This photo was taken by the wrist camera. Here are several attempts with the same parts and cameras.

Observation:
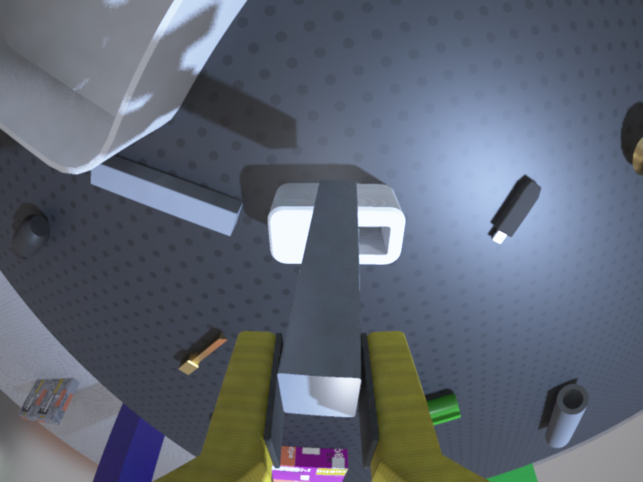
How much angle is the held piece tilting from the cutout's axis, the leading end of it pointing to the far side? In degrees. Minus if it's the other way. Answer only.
+0.9

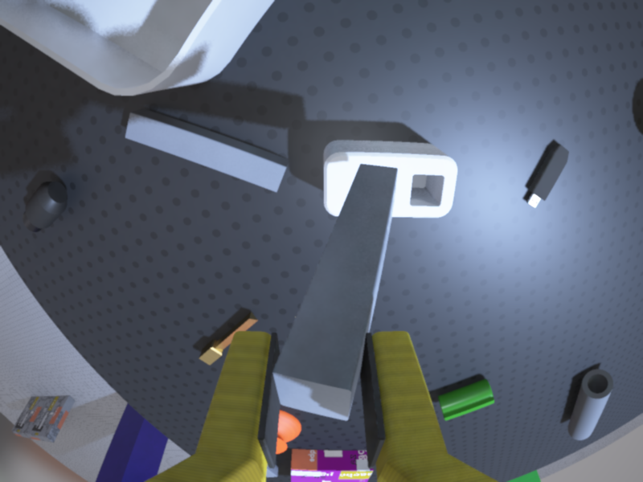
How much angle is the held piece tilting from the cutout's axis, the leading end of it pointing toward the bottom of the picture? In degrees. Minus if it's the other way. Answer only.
-9.2

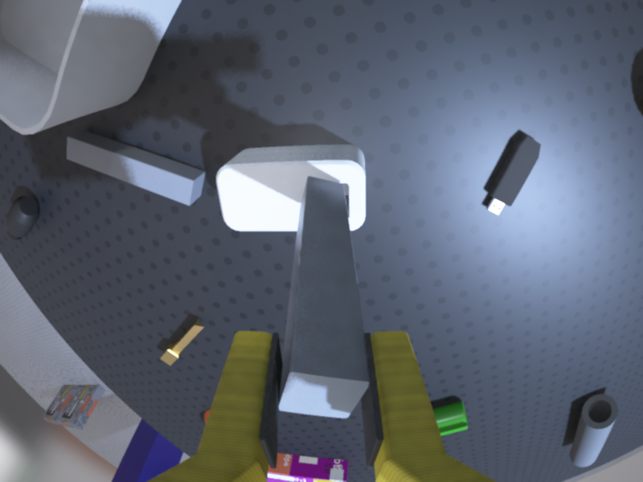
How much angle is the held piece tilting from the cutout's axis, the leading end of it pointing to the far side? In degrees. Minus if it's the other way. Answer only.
-1.2

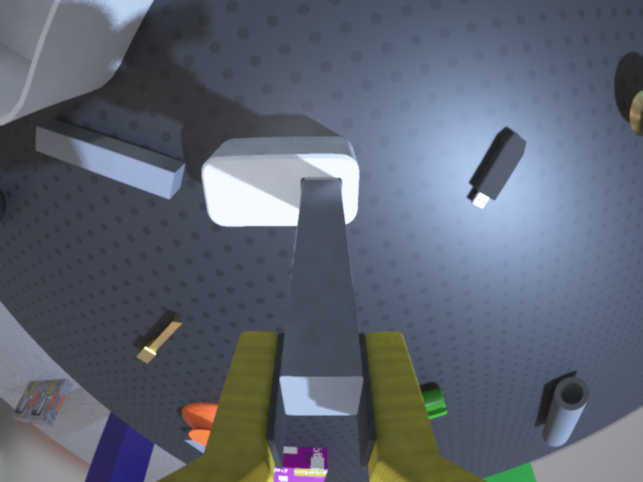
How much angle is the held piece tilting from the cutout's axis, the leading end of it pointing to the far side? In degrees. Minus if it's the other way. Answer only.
0.0

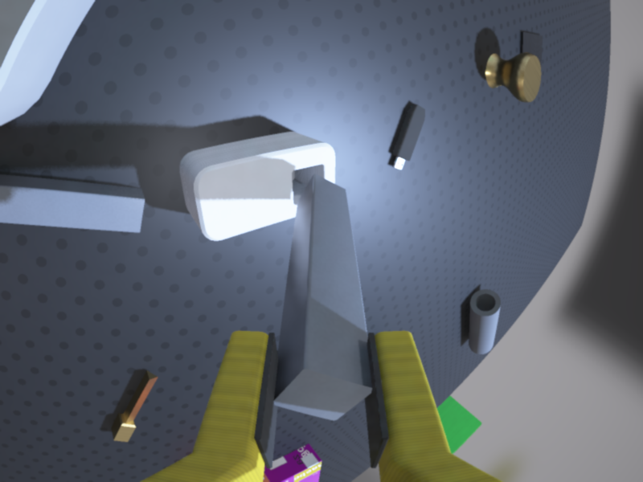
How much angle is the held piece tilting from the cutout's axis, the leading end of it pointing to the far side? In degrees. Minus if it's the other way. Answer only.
+27.3

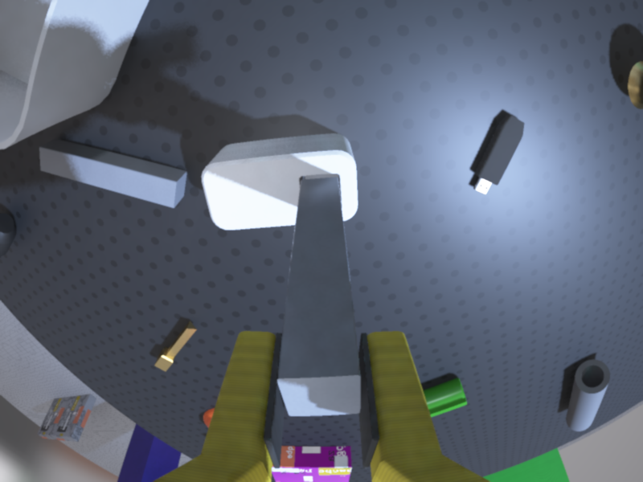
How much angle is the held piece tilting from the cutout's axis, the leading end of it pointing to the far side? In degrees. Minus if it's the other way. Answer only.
-0.4

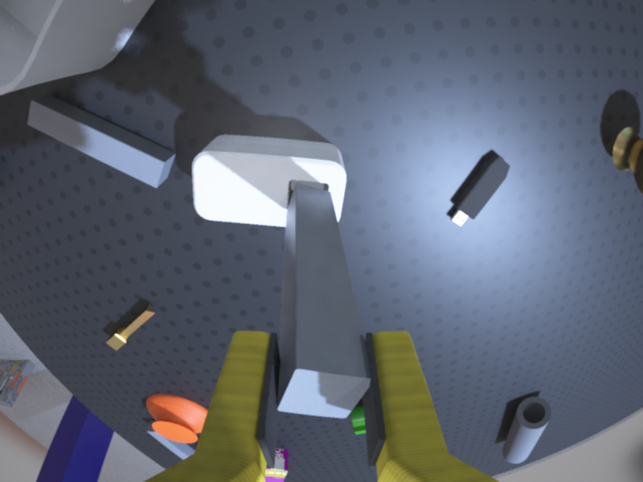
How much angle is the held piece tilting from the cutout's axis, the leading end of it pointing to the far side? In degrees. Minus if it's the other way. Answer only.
+1.7

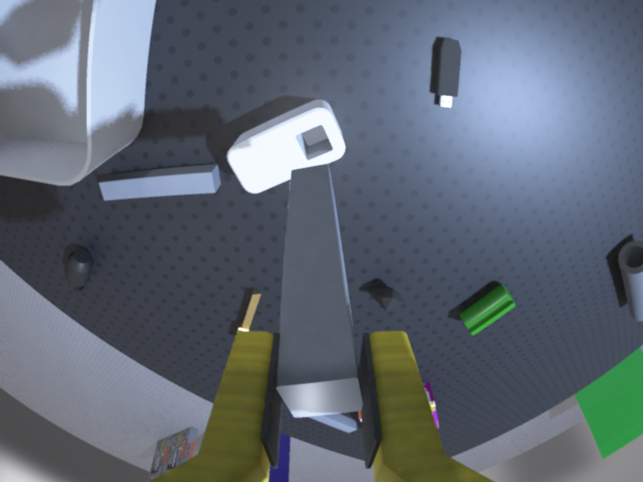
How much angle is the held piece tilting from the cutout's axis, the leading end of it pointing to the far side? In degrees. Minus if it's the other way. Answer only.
-2.9
